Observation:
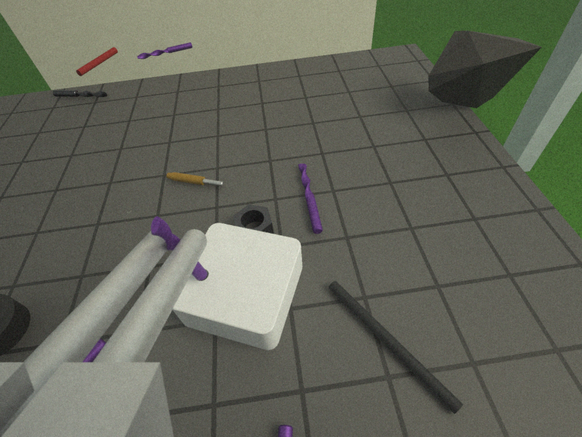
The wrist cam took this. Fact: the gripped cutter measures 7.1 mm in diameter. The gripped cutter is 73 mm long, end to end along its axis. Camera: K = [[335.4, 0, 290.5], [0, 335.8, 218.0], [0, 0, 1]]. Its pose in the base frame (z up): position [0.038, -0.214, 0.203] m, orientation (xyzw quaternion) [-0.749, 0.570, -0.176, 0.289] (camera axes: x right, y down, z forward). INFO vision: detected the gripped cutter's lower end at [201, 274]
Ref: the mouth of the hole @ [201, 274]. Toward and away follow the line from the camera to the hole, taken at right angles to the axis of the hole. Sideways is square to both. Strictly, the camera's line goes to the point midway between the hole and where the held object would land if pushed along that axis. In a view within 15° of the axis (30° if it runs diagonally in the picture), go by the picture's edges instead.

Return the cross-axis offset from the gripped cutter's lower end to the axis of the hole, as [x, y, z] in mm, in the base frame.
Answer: [1.3, 1.2, 0.0]

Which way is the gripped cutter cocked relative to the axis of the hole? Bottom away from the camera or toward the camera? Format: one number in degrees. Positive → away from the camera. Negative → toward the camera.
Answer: 14

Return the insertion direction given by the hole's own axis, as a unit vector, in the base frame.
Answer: [0.00, 0.00, -1.00]

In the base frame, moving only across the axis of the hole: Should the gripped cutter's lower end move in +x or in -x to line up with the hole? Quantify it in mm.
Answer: +x, 1.3 mm

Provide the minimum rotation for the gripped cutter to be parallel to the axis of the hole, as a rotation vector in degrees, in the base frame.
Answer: [-8, 13, 0]

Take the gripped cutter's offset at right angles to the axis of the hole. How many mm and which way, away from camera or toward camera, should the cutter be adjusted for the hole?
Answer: 1.8 mm away from the camera.

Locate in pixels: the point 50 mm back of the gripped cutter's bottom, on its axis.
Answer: [174, 245]

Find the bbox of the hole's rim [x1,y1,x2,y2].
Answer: [194, 268, 208, 281]

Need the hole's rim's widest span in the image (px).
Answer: 15 px

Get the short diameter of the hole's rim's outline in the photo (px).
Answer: 11 px

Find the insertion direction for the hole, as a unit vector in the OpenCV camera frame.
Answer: [0.07, 0.63, 0.77]

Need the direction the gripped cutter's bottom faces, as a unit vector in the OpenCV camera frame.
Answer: [0.00, 0.42, 0.91]

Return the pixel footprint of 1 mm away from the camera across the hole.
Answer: 1.4

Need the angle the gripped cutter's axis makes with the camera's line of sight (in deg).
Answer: 21°

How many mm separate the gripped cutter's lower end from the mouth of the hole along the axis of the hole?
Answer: 3.1 mm

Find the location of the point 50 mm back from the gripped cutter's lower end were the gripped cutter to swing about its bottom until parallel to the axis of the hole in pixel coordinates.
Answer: [172, 220]

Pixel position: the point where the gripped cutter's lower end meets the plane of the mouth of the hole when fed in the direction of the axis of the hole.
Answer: [202, 277]

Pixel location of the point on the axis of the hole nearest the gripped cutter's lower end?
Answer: [200, 272]
